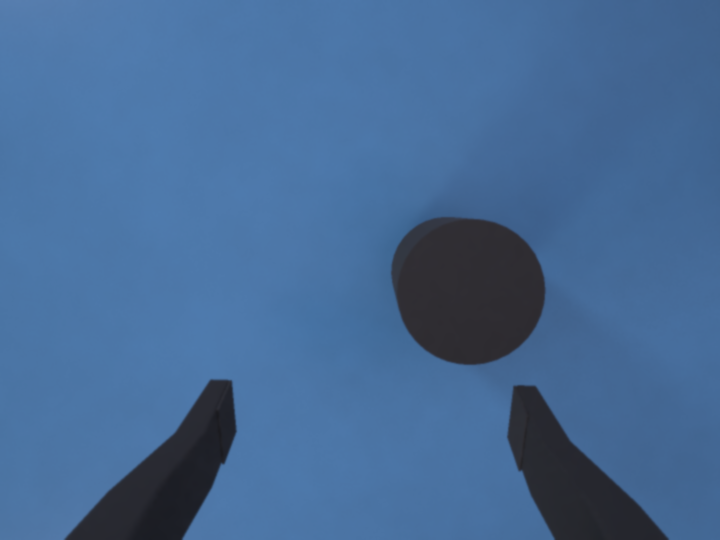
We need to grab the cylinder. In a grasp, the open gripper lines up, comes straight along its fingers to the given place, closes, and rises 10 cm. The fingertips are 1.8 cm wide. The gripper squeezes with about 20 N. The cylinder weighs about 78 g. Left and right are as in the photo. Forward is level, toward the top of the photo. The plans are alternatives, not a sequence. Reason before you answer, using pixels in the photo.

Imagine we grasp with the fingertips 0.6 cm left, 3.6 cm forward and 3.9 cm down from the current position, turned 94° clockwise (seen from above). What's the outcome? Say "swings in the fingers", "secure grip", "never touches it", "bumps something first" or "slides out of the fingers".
Open fingertips: (345, 377) and (363, 154)
Their height above the table: 3.0 cm
Way in: clear.
Between the pads: nothing. They close 0.6 cm to the side of it.
Answer: never touches it

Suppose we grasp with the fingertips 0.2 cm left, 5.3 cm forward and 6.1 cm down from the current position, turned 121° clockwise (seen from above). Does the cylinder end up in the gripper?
Open fingertips: (314, 303) and (422, 130)
Their height above the table: 0.8 cm
Way in: clear.
Between the pads: nothing. They close 0.8 cm to the side of it.
Answer: No
